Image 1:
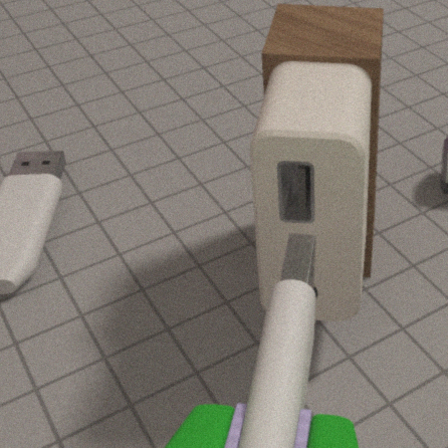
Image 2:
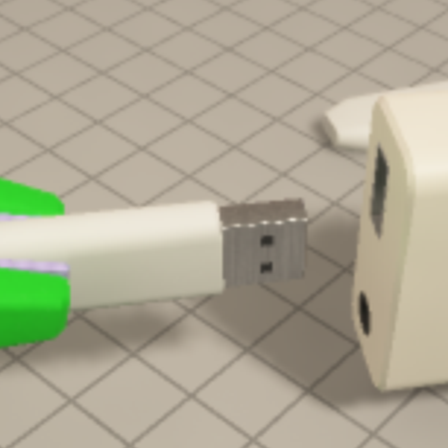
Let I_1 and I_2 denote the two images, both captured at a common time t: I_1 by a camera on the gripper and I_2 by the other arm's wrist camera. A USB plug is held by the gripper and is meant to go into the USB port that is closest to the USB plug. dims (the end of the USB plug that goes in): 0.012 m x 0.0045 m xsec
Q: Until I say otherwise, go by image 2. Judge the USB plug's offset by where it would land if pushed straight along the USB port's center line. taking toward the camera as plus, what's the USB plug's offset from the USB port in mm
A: -2 mm
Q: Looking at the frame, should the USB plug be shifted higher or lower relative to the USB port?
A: Higher
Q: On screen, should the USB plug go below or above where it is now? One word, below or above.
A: above
